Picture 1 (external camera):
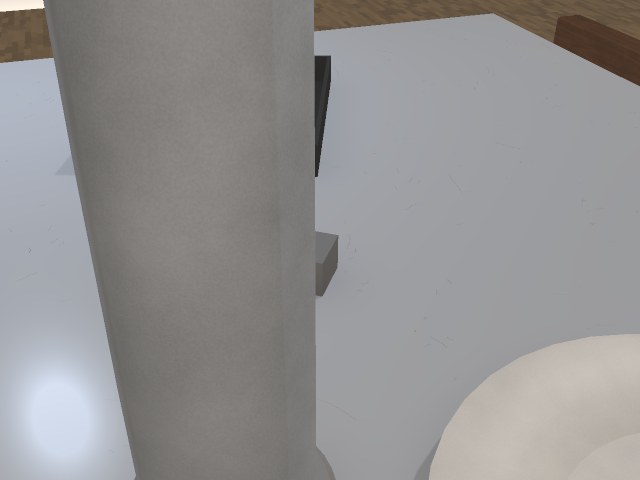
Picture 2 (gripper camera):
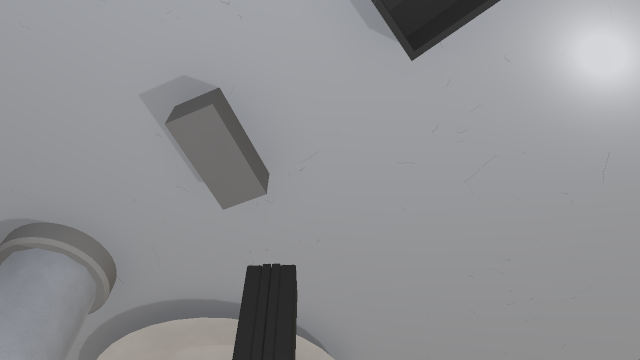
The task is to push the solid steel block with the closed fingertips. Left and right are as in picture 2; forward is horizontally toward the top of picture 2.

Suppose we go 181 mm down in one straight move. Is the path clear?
Yes.
